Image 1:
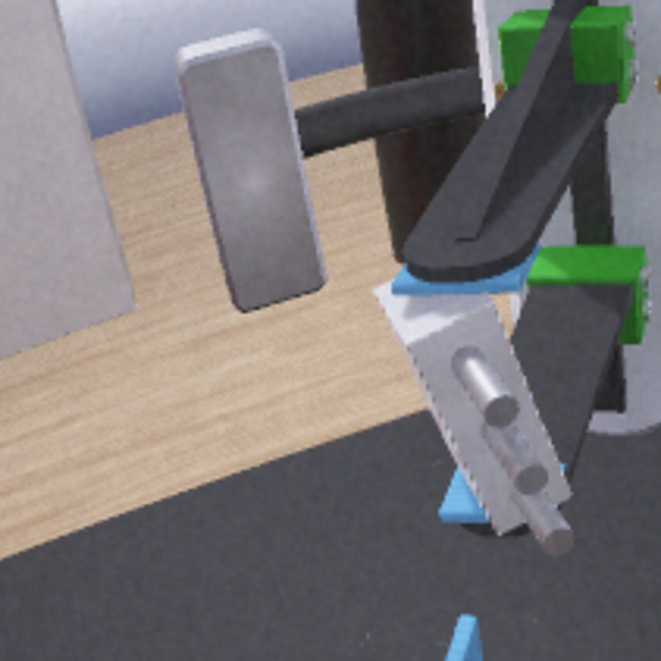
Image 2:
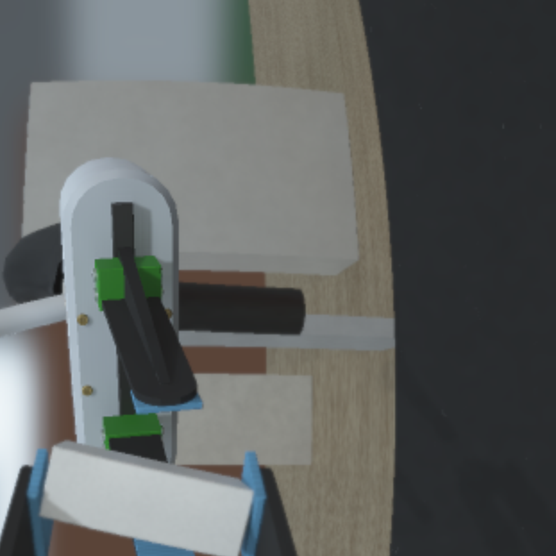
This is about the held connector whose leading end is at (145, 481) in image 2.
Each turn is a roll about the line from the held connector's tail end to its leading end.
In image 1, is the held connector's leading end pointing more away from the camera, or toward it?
Toward
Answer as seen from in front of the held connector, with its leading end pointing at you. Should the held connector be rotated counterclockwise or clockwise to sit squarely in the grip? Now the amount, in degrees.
Clockwise, 12 degrees
